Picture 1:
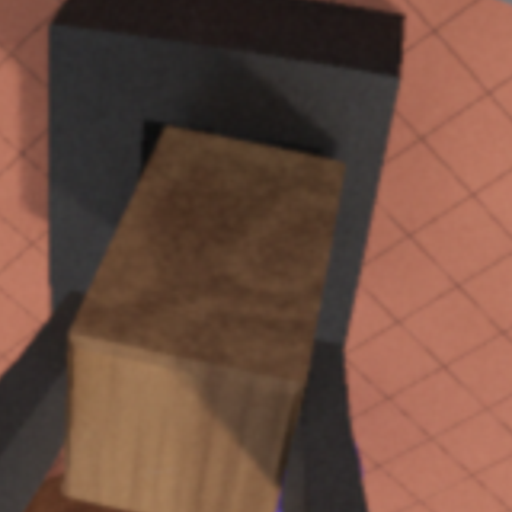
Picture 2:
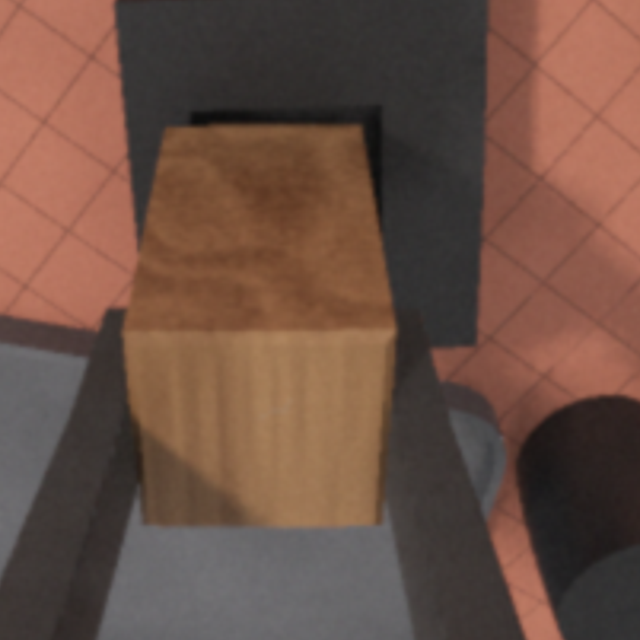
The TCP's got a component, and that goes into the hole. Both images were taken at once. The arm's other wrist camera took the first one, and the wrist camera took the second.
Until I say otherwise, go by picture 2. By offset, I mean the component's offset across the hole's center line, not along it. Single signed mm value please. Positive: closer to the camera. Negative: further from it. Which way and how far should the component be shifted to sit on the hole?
1
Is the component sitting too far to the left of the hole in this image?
Yes
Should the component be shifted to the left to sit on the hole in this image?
No
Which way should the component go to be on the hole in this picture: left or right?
right
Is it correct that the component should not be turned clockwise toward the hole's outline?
Yes
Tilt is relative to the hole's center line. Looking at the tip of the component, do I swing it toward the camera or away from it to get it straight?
Away
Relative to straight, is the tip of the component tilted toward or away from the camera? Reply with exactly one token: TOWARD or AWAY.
TOWARD
